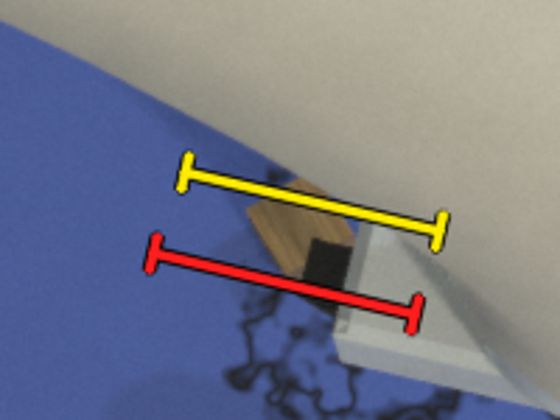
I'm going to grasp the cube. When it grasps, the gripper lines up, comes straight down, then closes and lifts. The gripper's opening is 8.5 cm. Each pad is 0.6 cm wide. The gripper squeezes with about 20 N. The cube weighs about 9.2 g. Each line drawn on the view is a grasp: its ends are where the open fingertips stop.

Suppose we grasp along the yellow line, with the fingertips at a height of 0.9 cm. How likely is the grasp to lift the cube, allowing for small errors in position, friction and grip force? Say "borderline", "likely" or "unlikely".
unlikely
